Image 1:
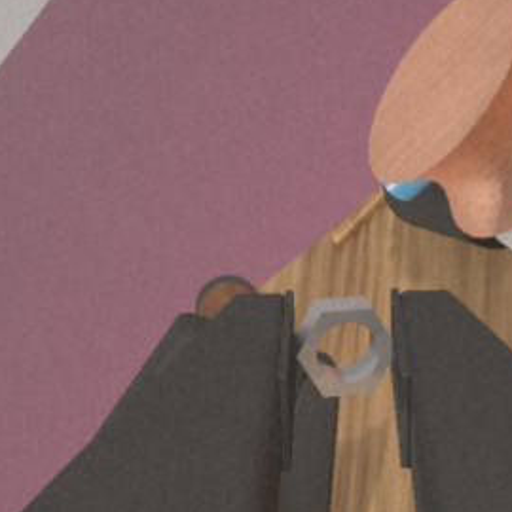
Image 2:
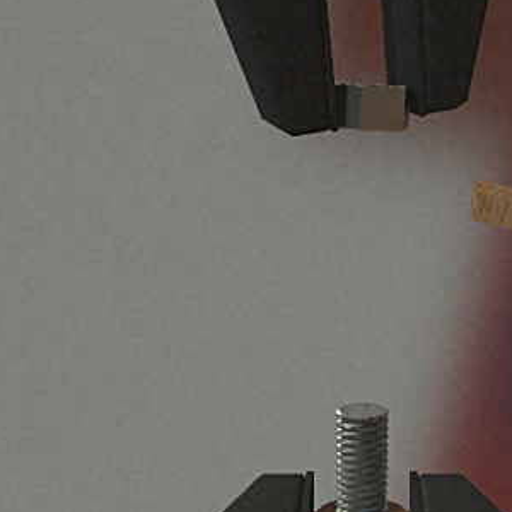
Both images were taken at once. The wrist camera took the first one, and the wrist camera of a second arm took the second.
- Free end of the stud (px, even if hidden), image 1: [252, 424]
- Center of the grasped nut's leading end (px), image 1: [339, 338]
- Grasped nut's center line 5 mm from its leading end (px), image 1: [347, 352]
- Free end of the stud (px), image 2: [362, 409]
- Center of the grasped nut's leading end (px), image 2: [366, 128]
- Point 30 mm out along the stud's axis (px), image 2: [364, 131]
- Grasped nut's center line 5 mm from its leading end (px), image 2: [368, 86]
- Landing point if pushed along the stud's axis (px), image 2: [365, 359]
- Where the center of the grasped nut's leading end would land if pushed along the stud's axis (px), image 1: [308, 274]
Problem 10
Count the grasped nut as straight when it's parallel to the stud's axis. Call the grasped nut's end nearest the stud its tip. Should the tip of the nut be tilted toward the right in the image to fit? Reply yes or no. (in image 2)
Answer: yes
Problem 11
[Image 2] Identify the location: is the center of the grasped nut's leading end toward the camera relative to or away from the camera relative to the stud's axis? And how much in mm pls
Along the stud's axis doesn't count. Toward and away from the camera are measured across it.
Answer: Away, 22.4 mm
